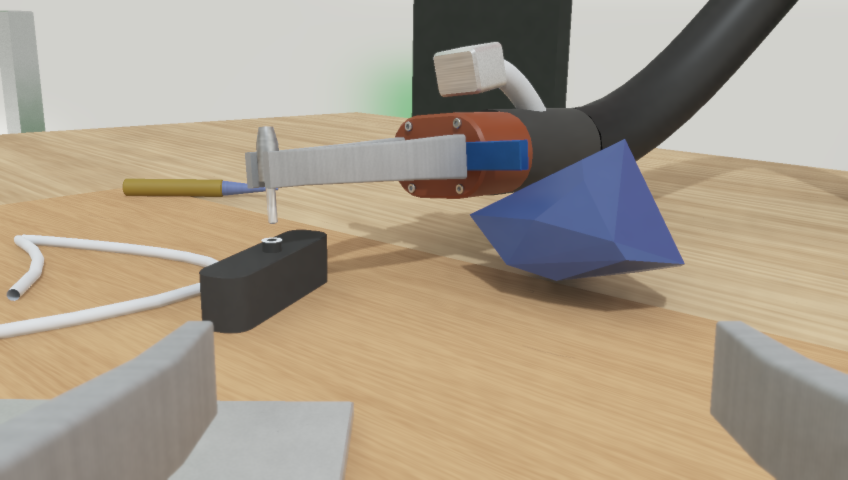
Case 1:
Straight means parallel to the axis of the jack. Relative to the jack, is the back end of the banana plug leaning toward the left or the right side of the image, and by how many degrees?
Toward the left side, 2 degrees
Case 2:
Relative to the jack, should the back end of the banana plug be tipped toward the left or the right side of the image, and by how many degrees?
Toward the right side, 2 degrees
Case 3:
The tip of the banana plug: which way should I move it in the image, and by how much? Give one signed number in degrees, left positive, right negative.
2°
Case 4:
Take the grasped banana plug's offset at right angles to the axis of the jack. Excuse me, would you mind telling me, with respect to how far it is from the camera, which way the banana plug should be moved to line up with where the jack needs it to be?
Farther from the camera
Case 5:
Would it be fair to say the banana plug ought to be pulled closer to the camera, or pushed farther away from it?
pushed
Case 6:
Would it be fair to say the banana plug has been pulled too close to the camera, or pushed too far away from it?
pulled
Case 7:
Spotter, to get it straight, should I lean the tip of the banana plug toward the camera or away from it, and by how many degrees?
Away from the camera, 7°
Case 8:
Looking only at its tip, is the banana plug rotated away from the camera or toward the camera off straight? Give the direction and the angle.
Toward the camera, 7°
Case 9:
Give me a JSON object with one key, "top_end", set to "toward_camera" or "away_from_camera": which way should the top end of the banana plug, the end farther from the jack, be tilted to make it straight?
{"top_end": "toward_camera"}
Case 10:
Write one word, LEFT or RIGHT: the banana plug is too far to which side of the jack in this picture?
RIGHT
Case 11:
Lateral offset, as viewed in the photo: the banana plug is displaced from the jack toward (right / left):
Right
